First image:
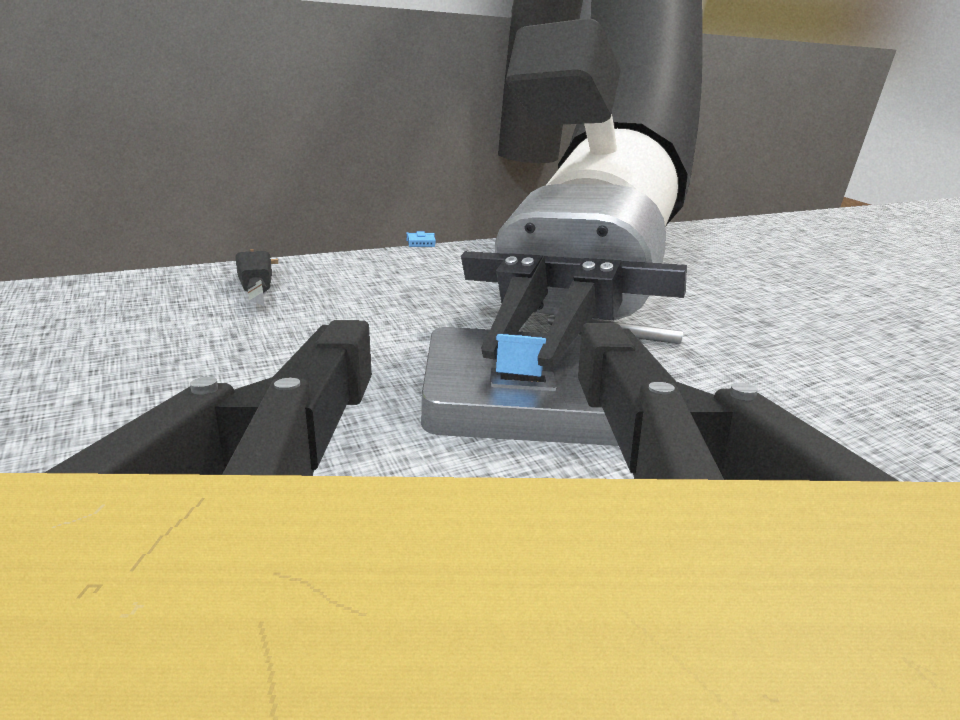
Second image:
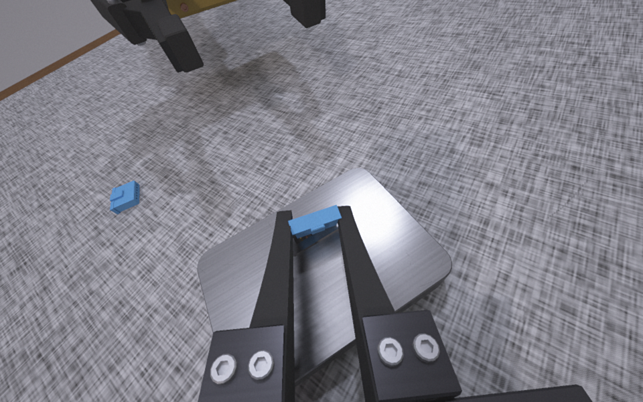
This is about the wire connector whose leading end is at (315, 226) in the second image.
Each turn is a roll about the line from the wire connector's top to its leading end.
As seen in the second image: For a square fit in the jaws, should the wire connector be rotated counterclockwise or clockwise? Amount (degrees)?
Clockwise, 14.2°
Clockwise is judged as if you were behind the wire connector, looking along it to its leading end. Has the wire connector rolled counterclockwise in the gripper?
Yes
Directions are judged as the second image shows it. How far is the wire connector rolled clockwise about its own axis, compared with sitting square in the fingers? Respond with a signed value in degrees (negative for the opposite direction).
-14.2
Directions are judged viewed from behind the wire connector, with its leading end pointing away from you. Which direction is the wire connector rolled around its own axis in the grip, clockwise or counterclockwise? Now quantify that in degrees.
Counterclockwise, 14.2°
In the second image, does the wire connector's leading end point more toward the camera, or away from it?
Away
